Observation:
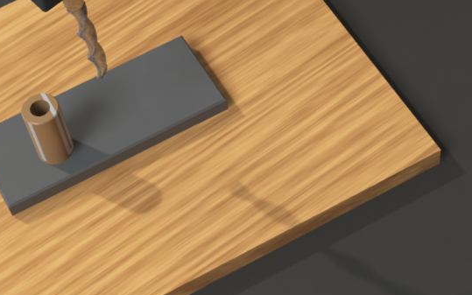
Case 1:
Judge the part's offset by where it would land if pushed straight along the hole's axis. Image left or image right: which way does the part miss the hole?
Image right
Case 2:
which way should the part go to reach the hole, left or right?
left
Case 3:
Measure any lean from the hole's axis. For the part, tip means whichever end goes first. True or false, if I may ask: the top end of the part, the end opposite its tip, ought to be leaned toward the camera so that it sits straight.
False
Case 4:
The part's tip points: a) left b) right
b
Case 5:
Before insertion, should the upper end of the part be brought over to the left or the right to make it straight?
right
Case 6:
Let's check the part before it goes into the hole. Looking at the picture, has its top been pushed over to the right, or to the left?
Left
